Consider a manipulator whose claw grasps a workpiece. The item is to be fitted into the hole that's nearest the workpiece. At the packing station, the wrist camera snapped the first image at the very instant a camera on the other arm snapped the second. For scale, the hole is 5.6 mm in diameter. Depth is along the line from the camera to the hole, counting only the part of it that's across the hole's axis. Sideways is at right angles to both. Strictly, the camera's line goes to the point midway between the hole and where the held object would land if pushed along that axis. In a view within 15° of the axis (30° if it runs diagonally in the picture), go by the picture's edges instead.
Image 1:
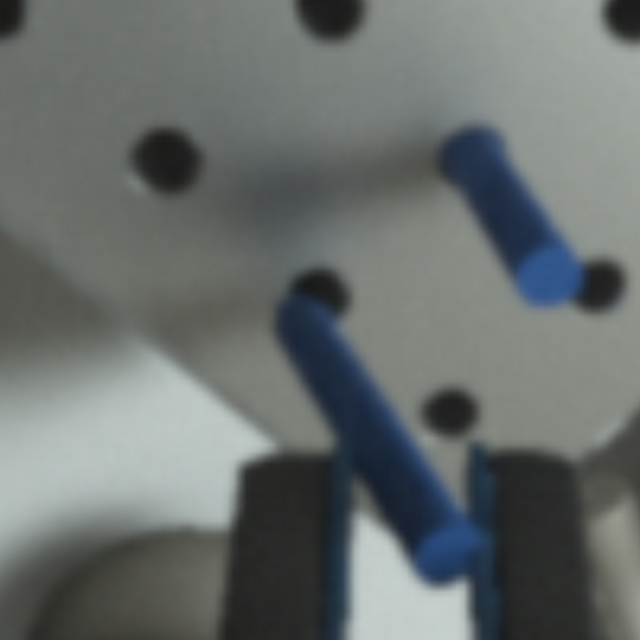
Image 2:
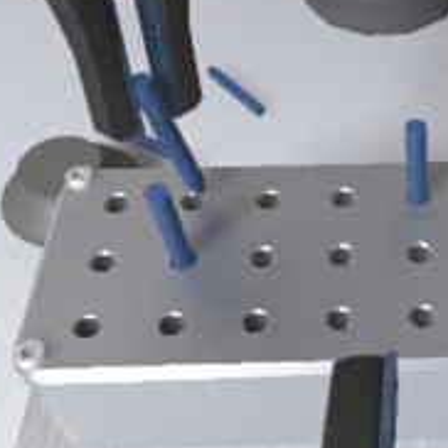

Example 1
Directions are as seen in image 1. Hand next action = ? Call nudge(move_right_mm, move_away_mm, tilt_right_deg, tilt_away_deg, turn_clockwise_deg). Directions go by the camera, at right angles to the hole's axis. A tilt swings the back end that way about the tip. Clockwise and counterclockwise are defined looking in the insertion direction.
nudge(2.4, 0.9, -8, -2, 0)
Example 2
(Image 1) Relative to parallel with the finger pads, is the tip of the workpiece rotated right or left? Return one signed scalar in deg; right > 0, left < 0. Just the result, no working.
-20
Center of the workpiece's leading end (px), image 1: (291, 310)
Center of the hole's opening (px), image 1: (317, 298)
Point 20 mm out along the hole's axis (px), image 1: (359, 420)
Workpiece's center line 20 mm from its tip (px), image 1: (368, 431)
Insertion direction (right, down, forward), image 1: [-0.23, -0.50, 0.83]
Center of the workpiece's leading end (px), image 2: (199, 189)
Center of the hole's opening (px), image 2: (192, 201)
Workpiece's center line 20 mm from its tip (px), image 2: (168, 134)
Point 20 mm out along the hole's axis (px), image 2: (171, 140)
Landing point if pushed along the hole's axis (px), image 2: (201, 196)
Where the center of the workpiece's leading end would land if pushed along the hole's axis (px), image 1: (288, 298)
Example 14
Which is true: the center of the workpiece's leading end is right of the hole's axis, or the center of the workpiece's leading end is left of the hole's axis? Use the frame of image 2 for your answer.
Right
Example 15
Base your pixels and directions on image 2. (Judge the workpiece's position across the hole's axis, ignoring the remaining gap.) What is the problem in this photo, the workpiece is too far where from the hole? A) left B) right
B
